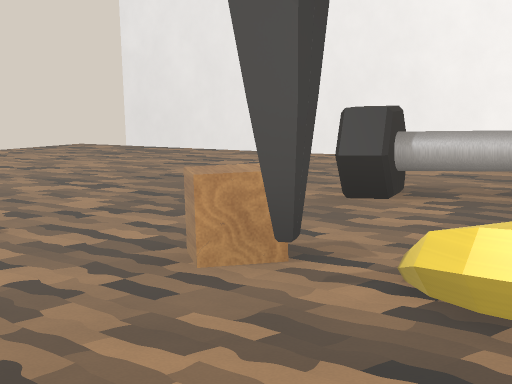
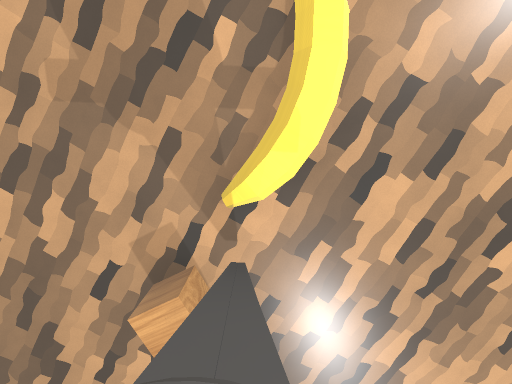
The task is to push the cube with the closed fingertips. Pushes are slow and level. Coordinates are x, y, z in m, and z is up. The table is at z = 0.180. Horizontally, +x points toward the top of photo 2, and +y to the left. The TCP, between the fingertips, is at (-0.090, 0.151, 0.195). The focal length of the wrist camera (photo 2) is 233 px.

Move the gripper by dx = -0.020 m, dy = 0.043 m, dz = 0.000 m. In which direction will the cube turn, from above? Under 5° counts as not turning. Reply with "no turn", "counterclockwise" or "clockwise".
counterclockwise
